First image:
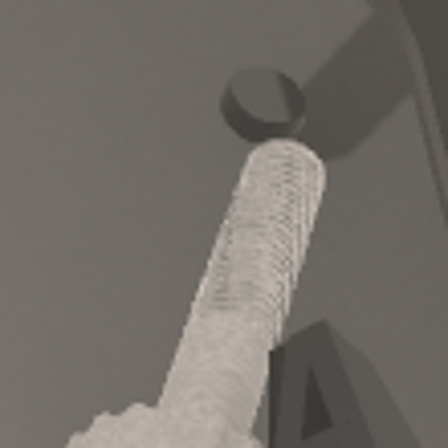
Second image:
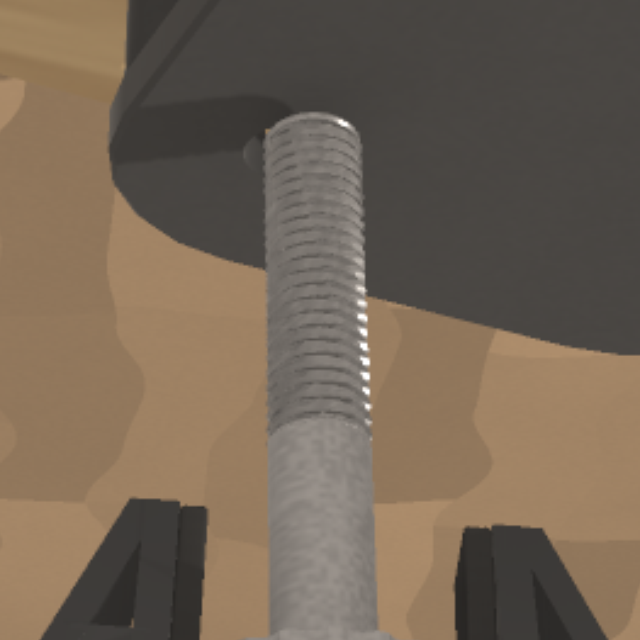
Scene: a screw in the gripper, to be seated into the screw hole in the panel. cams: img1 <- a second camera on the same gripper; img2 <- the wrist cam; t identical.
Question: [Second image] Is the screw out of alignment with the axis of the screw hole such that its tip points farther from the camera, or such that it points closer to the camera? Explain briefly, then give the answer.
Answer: If it were straight, the screw would be seen about 56° from end-on
It's seen about 53° from end-on
Its tail end leans 56 - 53 = 3° closer to the camera, so its tip points farther from the camera
=> Farther
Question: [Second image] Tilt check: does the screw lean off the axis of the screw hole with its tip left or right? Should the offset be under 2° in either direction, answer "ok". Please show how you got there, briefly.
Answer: Tip at x=312, y=139
30 mm back along its center line: x=322, y=580
If it were straight, that would be at x=315, y=593
The difference has a component of 6.6 px right
At about 18.46 px/mm, that's 6.6 / 18.46 = 0.4 mm
Its tail end leans asin(0.4 / 30) = 1° that way, so its tip points left
=> ok
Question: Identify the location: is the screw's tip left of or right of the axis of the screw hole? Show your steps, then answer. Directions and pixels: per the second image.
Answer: Tip at x=312, y=139, screw hole at x=293, y=154
Gap along the axis ≈ 1.9 mm
Pushed straight in, it lands at x=312, y=113
Its miss has a component of 19.2 px right
Scale that way ≈ 16.12 px/mm
Offset = 19.2 / 16.12 = 1.2 mm
=> Right
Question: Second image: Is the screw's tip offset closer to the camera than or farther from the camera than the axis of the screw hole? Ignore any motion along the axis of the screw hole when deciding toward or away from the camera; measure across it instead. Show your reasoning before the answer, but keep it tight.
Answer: The second image: tip at x=312, y=139, screw hole at x=293, y=154
The first image: tip at x=285, y=173, screw hole at x=262, y=106
Let g be the gap along the axis, d the offset away from the second image's camera, and s the offset to the right in the second image
s ≈ 1.2 mm
In the second image it looks -0.9 mm out along the axis: 0.83 g + 0.56 d = -0.9
In the first image it looks 3.4 mm across the axis (right is positive): -0.89 d - 0.46 s = 3.4
Solving: g = 1.9 mm, d = -4.4 mm
=> Closer
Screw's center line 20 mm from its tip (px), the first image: x=230, y=337
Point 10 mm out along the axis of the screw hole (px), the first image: x=232, y=174
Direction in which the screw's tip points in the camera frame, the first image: [0.25, -0.50, 0.83]
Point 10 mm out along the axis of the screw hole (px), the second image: x=293, y=290
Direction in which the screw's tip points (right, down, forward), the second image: [0.01, -0.80, 0.60]
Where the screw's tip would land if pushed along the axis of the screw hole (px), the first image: x=290, y=160
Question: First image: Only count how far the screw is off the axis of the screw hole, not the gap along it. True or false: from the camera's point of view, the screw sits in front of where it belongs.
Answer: False
